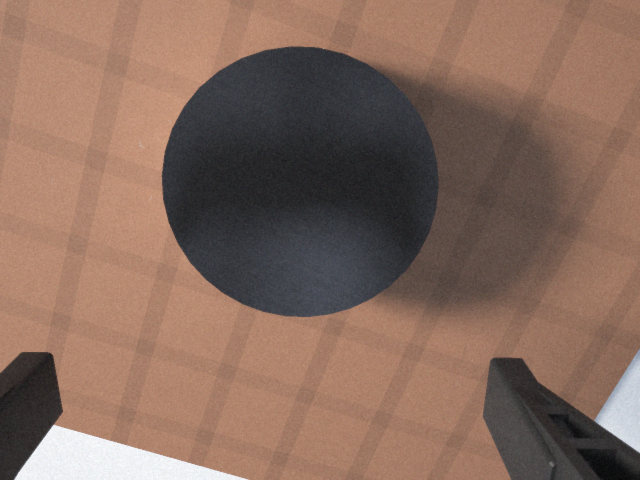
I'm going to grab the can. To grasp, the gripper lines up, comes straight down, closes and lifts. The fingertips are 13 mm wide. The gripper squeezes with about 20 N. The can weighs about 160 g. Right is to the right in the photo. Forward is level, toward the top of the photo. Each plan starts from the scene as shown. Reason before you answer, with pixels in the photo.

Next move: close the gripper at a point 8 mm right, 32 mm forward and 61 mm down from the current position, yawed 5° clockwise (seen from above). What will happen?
Open fingertips: (158, 170) and (460, 197)
Their height above the table: 30 mm
Way in: clear.
The fingers overlap it by 5 mm from their tips.
Width at the pads: 84 mm
Once gripped, the pads press on it head-on.
Weight: about 160 g
Center of mass: (302, 180), 2 mm horizontally from the middle of where it's gripped
The pads can hold that.
Answer: It's held firmly, and lifts cleanly.

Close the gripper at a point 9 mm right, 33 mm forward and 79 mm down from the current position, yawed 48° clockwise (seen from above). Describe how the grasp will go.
Open fingertips: (217, 60) and (400, 267)
Their height above the table: 12 mm
Way in: clear.
The fingers overlap it by 23 mm from their tips.
Width at the pads: 84 mm
Once gripped, the pads press on it head-on.
Weight: about 160 g
Center of mass: (302, 180), 5 mm horizontally from the middle of where it's gripped
The pads can hold that.
Answer: It's held firmly, and lifts cleanly.

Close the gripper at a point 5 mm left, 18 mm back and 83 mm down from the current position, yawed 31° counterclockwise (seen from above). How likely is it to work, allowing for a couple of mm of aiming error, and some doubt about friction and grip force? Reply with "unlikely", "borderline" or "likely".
Open fingertips: (179, 353) and (389, 237)
Their height above the table: 8 mm
Way in: a finger hits the can at (407, 235).
Answer: unlikely
